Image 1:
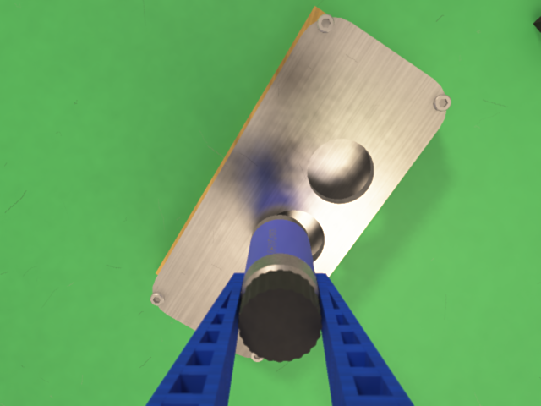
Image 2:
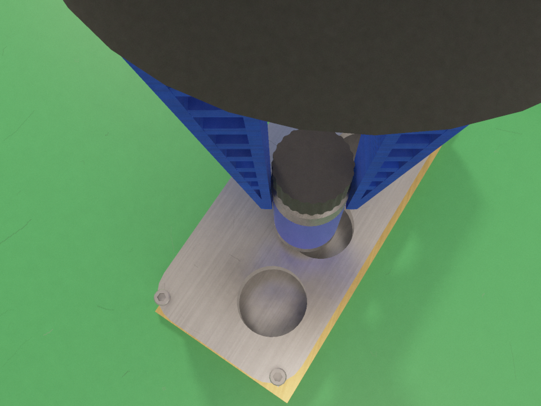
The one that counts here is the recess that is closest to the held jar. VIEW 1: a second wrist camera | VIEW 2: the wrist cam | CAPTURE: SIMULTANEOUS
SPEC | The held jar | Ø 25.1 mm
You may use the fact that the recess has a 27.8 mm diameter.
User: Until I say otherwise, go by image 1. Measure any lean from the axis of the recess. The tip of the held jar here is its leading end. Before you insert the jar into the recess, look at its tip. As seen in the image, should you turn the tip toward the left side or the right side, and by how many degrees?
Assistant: The right side, 2 degrees
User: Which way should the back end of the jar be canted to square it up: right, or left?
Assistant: It should be canted left.
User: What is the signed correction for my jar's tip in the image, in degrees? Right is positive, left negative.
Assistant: 2°
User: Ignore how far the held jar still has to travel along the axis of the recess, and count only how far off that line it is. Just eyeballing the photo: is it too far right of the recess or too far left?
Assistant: It's too far left.
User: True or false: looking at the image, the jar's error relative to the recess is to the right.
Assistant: False
